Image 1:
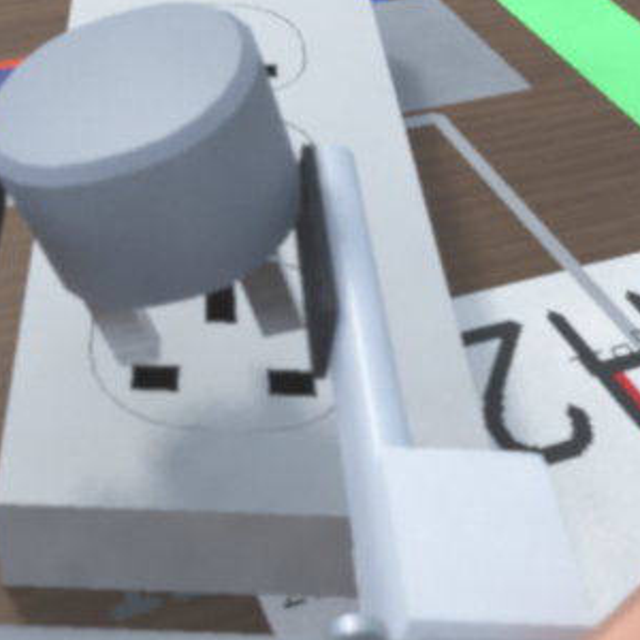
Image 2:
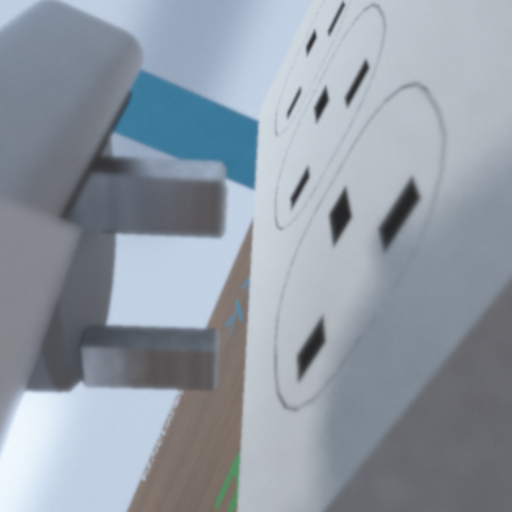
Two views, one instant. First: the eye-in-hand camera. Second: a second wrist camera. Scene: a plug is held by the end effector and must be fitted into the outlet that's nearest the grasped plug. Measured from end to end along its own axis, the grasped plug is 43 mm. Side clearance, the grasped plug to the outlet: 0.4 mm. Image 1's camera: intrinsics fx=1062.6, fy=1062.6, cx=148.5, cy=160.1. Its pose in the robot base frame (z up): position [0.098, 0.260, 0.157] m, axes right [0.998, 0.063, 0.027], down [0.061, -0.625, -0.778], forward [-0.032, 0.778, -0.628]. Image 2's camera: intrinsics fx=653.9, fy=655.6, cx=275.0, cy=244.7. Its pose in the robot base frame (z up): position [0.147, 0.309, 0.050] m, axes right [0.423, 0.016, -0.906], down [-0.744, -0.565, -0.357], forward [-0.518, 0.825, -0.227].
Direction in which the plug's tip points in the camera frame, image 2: [1.00, 0.04, 0.06]
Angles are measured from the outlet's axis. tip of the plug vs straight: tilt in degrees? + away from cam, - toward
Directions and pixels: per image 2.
-9°
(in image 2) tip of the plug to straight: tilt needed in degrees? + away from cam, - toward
+9°
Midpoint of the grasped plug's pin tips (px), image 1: (210, 292)
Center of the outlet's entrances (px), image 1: (221, 335)
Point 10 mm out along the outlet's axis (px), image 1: (226, 294)
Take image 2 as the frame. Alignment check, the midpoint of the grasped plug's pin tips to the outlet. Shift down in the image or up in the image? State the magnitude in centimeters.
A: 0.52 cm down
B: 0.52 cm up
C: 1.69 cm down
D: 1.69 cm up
B
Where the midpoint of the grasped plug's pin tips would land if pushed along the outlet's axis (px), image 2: (336, 283)
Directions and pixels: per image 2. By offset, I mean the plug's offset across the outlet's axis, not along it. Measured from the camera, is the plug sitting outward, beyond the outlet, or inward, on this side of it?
Inward
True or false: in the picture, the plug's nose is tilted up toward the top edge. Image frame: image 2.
True
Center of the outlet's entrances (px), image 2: (344, 243)
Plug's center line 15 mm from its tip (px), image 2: (101, 234)
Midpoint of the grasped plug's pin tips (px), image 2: (224, 240)
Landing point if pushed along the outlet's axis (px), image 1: (204, 358)
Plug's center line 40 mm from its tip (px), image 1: (120, 96)
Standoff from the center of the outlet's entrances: 1.56 cm
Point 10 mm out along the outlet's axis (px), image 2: (276, 216)
